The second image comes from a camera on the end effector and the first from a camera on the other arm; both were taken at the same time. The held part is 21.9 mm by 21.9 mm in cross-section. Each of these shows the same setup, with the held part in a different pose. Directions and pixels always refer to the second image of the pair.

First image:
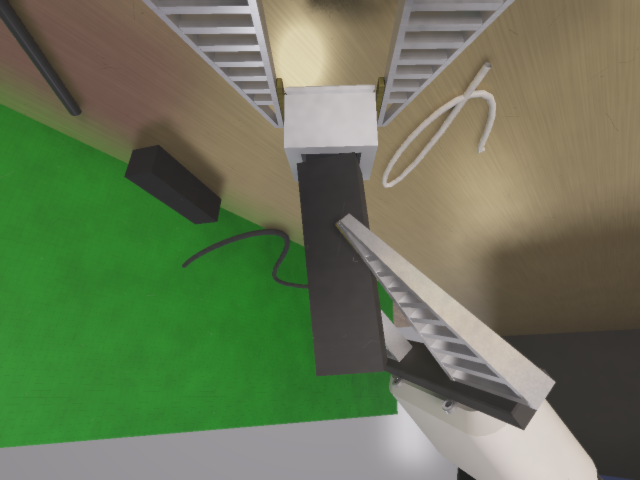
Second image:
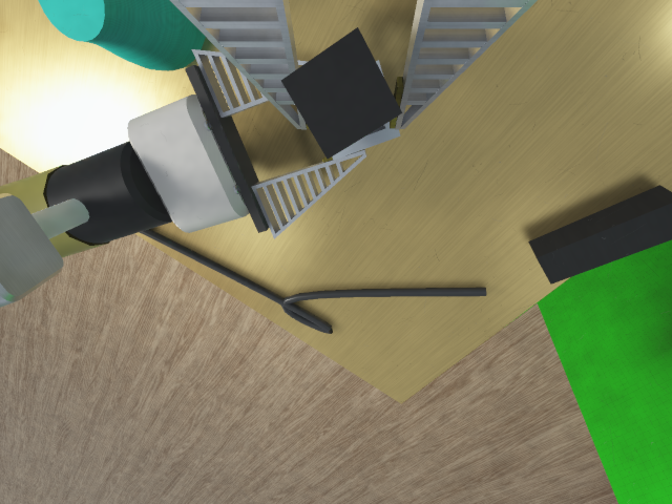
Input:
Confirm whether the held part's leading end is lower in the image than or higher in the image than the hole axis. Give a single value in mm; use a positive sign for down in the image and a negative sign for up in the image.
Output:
0.0
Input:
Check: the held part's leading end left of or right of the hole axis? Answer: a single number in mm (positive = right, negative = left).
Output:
0.0
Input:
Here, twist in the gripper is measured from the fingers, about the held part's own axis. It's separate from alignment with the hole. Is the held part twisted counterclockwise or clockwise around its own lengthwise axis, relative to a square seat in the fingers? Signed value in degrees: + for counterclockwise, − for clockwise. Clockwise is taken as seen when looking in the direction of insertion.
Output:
31
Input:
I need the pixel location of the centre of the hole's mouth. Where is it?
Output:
[354, 112]
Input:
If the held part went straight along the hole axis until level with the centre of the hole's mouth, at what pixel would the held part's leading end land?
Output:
[355, 112]

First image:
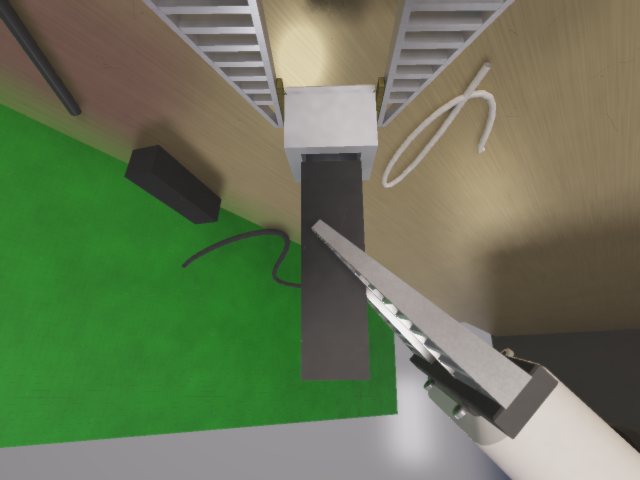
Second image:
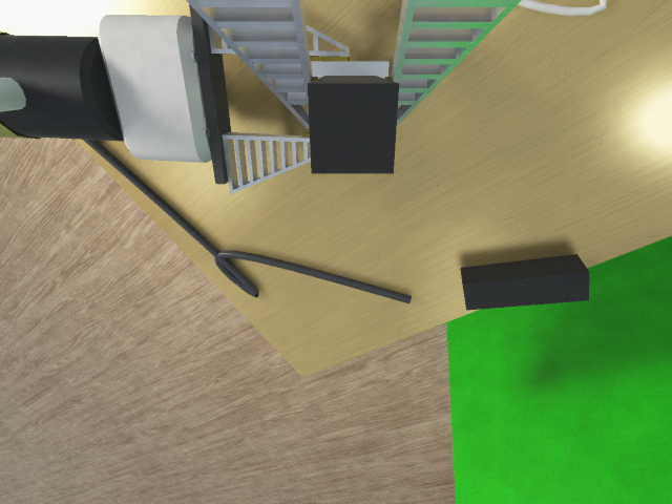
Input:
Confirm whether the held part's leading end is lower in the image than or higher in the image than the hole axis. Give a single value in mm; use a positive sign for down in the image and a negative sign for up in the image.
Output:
0.0
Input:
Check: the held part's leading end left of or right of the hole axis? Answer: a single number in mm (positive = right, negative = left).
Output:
0.0
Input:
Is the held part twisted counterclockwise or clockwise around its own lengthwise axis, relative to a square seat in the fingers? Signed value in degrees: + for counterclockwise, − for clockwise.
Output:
0
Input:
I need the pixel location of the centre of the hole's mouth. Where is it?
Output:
[350, 102]
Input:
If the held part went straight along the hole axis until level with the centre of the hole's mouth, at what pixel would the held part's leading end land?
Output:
[350, 102]

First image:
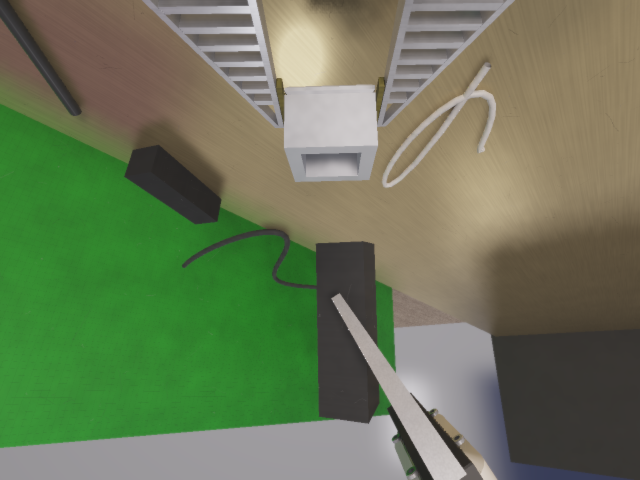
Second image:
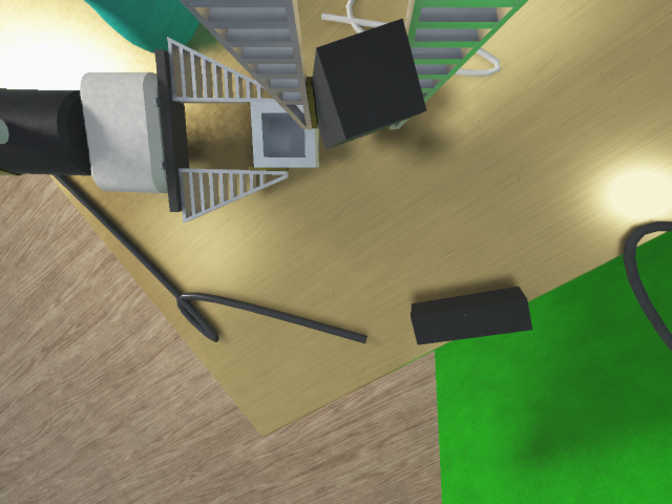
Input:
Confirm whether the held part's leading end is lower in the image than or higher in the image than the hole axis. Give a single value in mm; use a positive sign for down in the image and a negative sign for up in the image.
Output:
-5.9
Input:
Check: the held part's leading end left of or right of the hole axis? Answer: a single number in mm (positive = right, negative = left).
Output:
30.3
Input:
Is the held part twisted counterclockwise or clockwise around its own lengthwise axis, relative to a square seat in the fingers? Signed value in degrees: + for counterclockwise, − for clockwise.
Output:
19
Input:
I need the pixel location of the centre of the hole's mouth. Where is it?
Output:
[283, 135]
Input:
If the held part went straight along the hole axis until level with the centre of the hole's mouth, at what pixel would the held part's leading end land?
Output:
[341, 123]
